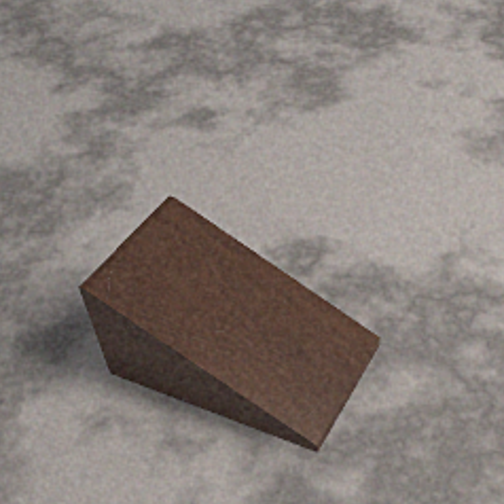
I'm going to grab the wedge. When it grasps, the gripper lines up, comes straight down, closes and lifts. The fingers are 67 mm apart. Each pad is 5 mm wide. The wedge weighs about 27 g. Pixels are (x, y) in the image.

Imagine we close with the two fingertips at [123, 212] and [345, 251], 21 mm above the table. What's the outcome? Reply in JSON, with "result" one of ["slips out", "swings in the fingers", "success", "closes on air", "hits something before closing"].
{"result": "slips out"}
